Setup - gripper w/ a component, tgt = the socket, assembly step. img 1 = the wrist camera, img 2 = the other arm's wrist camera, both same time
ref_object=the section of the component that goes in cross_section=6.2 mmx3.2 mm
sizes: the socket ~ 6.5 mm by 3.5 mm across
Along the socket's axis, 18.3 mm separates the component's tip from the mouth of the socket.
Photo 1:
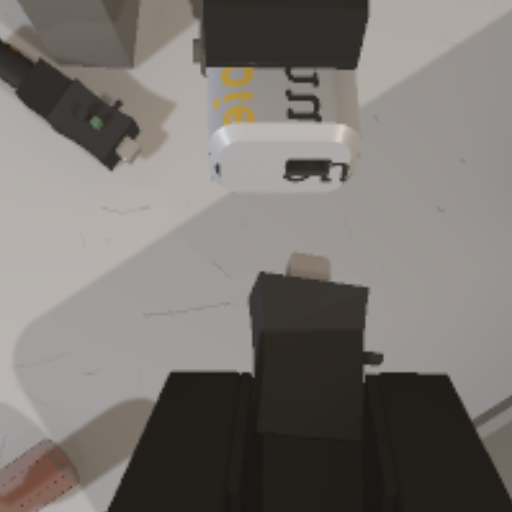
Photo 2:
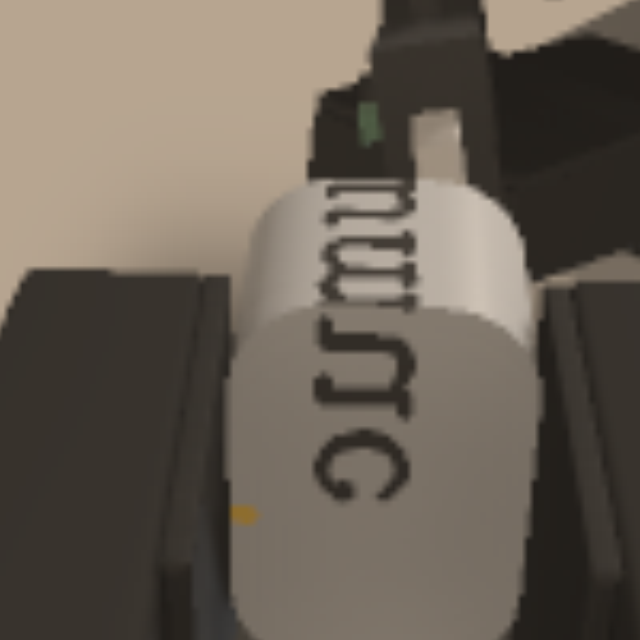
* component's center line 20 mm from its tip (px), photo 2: [440, 84]
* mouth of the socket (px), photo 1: [307, 167]

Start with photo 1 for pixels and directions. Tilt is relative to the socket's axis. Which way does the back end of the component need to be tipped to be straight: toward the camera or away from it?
The back end needs to be tipped away from the camera.

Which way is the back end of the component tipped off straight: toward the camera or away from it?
The back end is tipped toward the camera.
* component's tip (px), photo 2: [440, 182]
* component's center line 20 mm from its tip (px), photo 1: [307, 386]
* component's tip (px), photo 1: [307, 259]
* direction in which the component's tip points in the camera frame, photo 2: [-0.06, 0.55, -0.83]
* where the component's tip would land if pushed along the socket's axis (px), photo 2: [445, 315]

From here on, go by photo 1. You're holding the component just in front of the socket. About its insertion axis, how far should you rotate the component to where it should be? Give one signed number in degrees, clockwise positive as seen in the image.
-11°

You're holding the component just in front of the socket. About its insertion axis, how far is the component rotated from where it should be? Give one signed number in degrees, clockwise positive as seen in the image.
+11°
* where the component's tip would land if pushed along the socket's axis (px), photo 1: [301, 152]

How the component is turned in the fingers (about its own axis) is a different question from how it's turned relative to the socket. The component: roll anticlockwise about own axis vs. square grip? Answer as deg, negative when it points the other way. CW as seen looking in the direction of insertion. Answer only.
-15

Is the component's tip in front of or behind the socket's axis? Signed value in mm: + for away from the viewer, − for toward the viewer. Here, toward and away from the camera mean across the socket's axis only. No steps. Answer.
-4

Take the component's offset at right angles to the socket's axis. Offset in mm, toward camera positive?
4 mm
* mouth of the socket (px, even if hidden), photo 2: [387, 293]

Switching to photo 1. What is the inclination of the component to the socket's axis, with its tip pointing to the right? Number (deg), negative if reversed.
+3

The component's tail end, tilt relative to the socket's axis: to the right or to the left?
left
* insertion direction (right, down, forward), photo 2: [-0.04, 0.60, -0.80]
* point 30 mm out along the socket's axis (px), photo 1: [318, 342]

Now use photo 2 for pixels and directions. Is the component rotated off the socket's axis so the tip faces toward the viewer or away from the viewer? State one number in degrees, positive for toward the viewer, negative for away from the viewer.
+4

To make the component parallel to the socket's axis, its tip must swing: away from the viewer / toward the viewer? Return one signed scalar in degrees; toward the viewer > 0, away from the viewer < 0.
-4
